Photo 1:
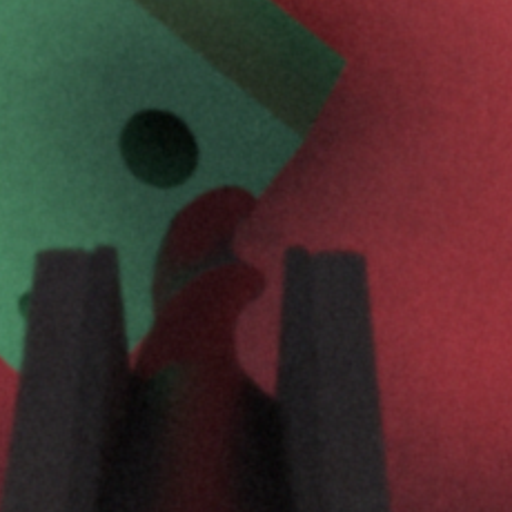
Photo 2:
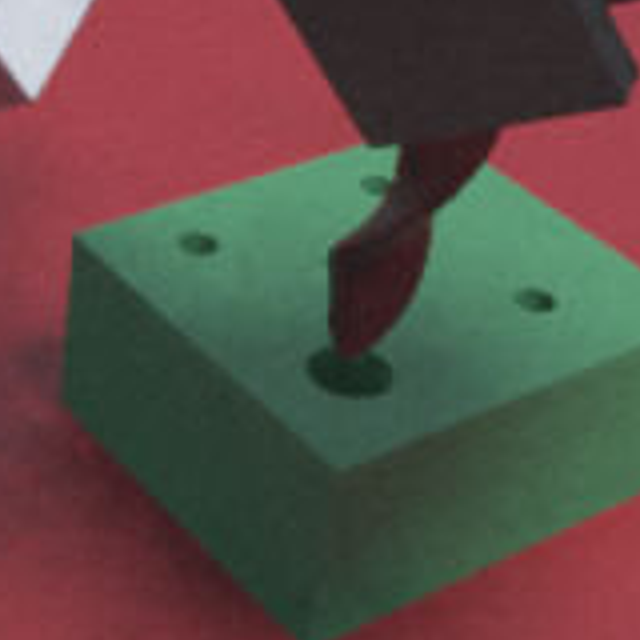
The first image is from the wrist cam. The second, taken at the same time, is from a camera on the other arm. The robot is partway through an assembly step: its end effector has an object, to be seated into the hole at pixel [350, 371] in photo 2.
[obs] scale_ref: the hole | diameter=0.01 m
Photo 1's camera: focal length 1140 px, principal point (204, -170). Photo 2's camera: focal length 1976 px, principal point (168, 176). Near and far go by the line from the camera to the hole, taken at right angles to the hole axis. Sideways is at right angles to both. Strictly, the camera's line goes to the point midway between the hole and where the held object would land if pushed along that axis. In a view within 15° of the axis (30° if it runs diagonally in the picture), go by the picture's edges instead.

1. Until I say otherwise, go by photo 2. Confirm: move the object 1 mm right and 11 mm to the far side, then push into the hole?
Not yet. Tilt the object's rear end 10 degrees left and 19 degrees to the far side, pivoting on its leading end. Then make that move, and slide it straight in.
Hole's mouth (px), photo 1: (158, 148)
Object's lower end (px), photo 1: (212, 214)
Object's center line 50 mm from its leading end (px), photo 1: (200, 442)
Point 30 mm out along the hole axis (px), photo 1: (47, 283)
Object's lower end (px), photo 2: (347, 321)
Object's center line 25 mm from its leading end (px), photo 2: (419, 174)
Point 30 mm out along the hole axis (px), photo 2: (389, 140)
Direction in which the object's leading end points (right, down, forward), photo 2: [-0.20, 0.61, 0.77]
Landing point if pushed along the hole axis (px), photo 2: (329, 429)
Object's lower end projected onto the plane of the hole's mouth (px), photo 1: (249, 156)
